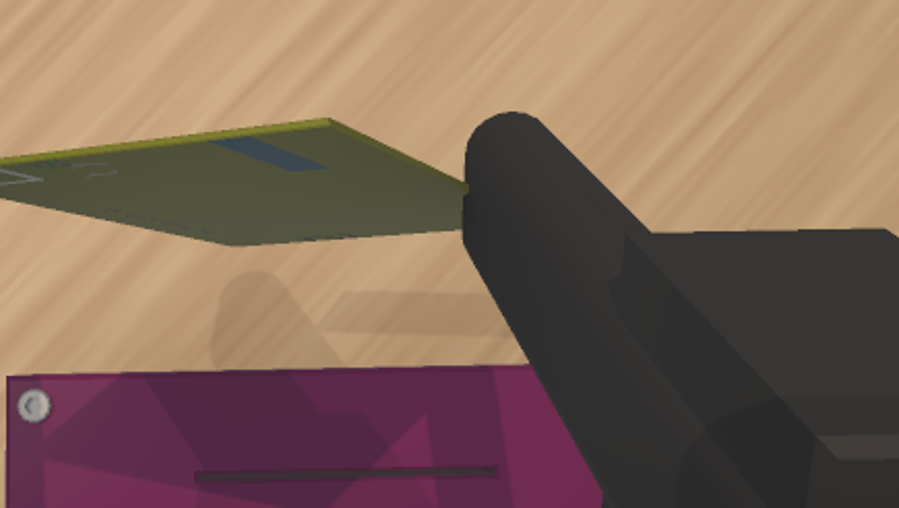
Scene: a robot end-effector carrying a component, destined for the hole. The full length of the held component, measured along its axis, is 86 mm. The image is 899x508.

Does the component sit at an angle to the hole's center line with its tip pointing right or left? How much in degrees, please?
27.6° right
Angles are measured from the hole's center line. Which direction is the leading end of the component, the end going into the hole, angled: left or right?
right
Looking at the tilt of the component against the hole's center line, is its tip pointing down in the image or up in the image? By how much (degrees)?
0.7° down
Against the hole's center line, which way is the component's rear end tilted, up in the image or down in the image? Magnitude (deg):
0.7° up
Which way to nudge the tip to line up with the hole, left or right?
left
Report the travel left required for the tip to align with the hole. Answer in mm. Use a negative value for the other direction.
+3.5
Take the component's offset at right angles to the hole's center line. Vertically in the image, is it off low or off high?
High
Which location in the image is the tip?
[378, 233]
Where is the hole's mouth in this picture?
[346, 474]
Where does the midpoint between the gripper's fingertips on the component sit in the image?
[209, 194]
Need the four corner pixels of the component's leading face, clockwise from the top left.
[241, 241], [531, 219], [531, 225], [241, 246]
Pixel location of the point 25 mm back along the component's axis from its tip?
[319, 216]
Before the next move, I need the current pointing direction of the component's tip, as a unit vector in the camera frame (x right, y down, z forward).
[0.47, 0.15, 0.87]
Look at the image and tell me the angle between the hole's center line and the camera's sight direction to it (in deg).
7.4
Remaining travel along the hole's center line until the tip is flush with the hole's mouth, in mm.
Hard to tell from nearly end-on: probably 17 to 42 mm. A look from the side would help.
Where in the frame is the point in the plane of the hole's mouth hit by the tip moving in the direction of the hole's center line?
[362, 247]
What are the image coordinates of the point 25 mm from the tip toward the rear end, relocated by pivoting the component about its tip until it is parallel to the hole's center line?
[399, 216]
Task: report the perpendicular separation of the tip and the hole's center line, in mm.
41.5
